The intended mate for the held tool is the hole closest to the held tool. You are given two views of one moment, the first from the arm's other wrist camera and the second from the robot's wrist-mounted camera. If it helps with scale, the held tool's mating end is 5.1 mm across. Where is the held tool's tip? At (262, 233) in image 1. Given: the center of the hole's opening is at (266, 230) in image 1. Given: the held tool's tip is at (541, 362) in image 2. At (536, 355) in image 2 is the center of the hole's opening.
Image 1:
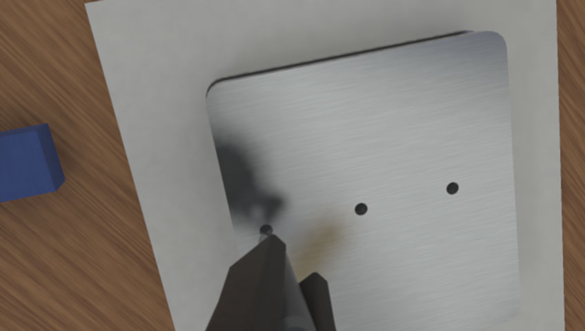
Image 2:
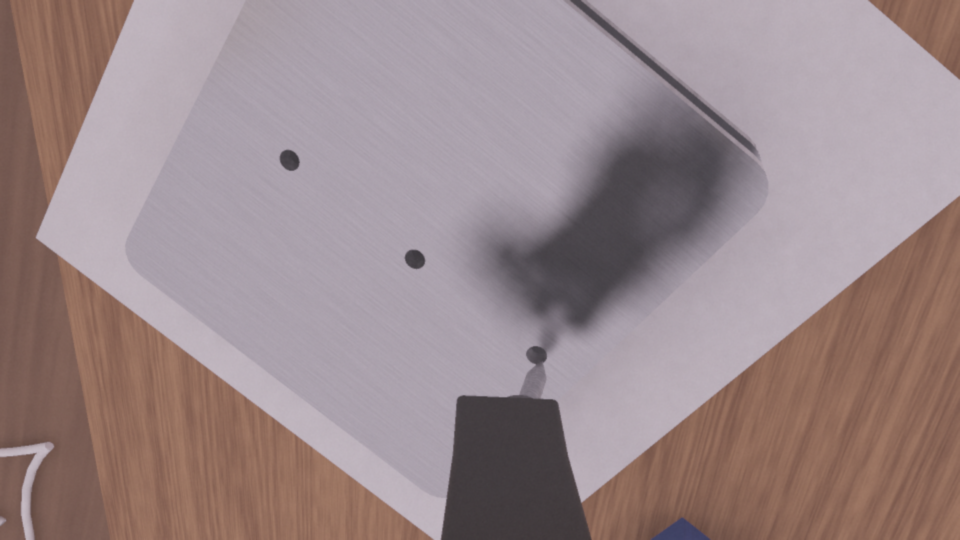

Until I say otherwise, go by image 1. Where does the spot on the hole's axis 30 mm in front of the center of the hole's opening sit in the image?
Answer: (275, 264)
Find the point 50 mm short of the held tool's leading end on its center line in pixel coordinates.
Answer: (281, 299)
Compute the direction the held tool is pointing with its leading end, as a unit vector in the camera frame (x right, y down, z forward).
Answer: [-0.17, -0.28, 0.95]
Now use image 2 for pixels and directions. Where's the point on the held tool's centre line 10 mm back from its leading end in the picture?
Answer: (534, 383)
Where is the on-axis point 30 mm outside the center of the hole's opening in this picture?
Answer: (512, 425)
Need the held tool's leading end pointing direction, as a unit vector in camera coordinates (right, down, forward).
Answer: [0.25, -0.39, 0.89]
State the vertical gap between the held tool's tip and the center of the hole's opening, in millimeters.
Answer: 1 mm
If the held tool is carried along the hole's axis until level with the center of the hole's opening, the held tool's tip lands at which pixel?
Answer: (542, 359)
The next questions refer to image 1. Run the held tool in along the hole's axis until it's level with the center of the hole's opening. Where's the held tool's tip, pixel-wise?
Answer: (261, 232)
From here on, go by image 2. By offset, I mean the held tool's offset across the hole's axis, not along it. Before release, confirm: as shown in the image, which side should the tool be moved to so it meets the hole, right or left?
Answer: Left
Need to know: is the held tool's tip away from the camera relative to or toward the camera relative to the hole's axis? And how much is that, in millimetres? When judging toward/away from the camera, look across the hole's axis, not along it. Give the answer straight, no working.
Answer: 0 mm
